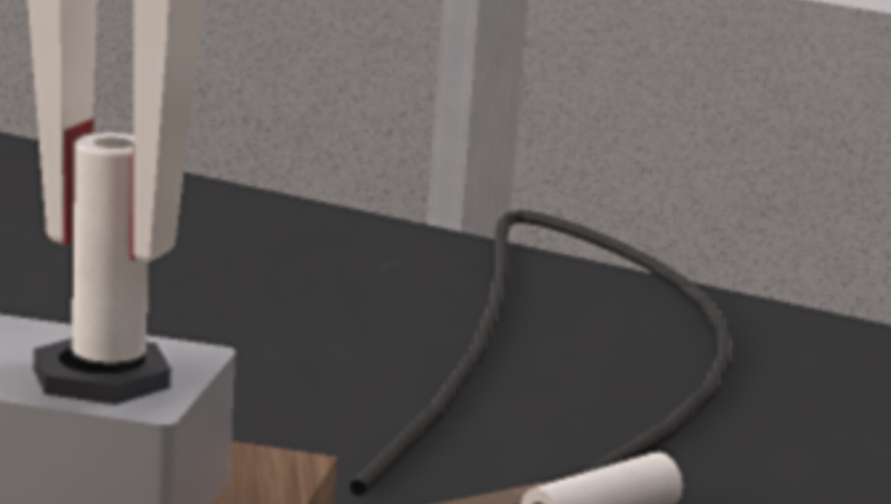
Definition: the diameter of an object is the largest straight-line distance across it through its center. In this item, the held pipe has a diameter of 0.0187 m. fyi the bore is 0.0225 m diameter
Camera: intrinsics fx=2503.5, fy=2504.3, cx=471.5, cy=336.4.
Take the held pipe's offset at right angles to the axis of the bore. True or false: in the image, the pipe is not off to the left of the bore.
True
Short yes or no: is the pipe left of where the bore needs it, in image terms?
No
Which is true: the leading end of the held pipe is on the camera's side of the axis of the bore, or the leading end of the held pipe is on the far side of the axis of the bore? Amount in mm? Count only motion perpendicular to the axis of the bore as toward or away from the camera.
1.0 mm to the far side
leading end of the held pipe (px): (109, 348)
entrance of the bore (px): (101, 358)
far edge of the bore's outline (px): (102, 343)
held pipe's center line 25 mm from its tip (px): (111, 257)
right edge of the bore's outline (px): (145, 359)
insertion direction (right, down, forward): [-0.07, 0.93, 0.35]
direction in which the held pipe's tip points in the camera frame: [-0.07, 0.94, 0.35]
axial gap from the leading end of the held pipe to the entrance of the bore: 2.4 mm
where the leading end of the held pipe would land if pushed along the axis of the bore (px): (109, 357)
